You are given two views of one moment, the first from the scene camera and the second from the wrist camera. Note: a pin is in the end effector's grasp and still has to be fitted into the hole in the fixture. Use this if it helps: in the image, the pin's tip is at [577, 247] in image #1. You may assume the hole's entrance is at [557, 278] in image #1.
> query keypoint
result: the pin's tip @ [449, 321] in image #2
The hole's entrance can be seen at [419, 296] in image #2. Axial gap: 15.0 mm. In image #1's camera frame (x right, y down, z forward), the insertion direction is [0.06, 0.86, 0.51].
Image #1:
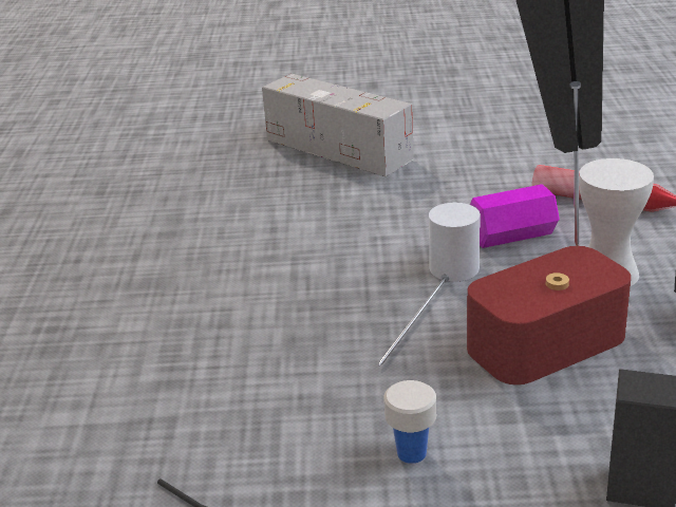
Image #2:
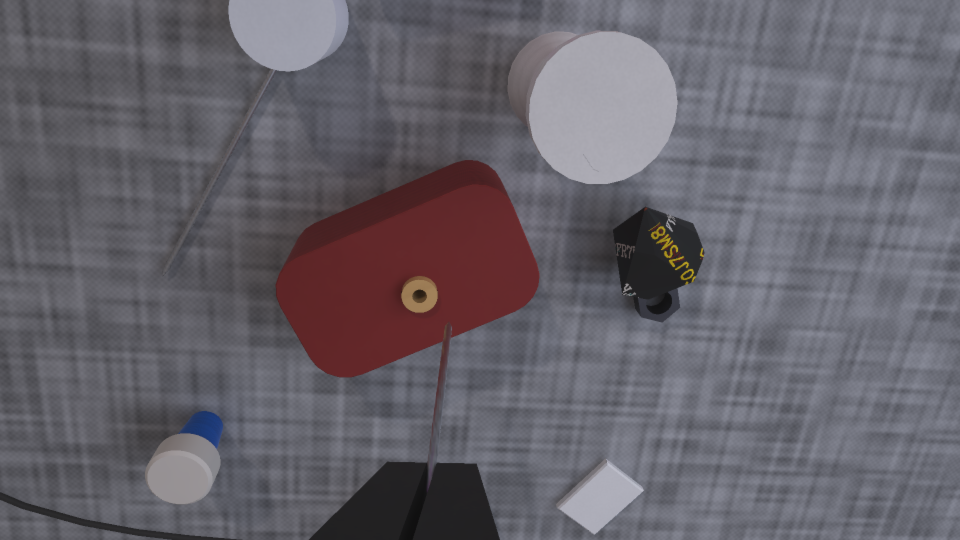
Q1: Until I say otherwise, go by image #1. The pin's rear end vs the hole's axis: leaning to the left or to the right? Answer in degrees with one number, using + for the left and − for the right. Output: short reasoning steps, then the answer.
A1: Tip at [577, 247]
50 mm back along its center line: [576, 143]
If it were straight, that would be at [584, 135]
The difference has a component of 8.2 px to the left
At about 2.67 px/mm, that's 8.2 / 2.67 = 3.1 mm
Its rear end leans asin(3.1 / 50) = 4° that way, so its tip points to the right
Answer: 4
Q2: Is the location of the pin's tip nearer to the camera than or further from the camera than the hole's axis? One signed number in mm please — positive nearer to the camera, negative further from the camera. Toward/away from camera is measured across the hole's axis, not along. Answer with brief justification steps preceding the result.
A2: Image #1: tip at [577, 247], hole at [557, 278]
Image #2: tip at [449, 321], hole at [419, 296]
Let g be the gap along the axis, d the offset away from image #1's camera, and s the offset to the right in image #1
s ≈ 7.1 mm
In image #1 it looks 13.6 mm out along the axis: 0.85 g + 0.53 d - 0.01 s = 13.6
In image #2 it looks 6.3 mm out along the axis: 0.39 g - 0.88 d + 0.27 s = 6.3
Solving: g = 15.0 mm, d = 1.7 mm
Answer: -1.7
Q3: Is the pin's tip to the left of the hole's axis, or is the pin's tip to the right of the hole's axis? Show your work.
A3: Tip at [577, 247], hole at [557, 278]
Gap along the axis ≈ 15.0 mm
Pushed straight in, it lands at [574, 278]
Its miss has a component of 17.3 px to the right
Scale that way ≈ 2.45 px/mm
Offset = 17.3 / 2.45 = 7.1 mm
Answer: Right
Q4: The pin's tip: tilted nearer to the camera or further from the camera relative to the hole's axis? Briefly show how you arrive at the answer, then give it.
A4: Tip at [577, 247]
50 mm back along its center line: [576, 143]
If it were straight, that would be at [584, 135]
The difference has a component of 7.3 px nearer to the camera
At about 1.08 px/mm, that's 7.3 / 1.08 = 6.8 mm
Its rear end leans asin(6.8 / 50) = 8° that way, so its tip points further from the camera
Answer: Further
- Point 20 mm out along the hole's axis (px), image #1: [559, 237]
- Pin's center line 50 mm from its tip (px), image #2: [431, 465]
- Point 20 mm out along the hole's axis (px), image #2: [419, 329]
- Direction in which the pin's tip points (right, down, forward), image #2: [0.03, -0.45, 0.89]
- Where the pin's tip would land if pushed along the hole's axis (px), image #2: [446, 298]
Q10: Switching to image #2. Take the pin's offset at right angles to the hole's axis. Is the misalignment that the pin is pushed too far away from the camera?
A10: Yes
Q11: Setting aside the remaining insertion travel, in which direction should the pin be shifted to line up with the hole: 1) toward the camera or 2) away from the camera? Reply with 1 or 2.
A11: 1
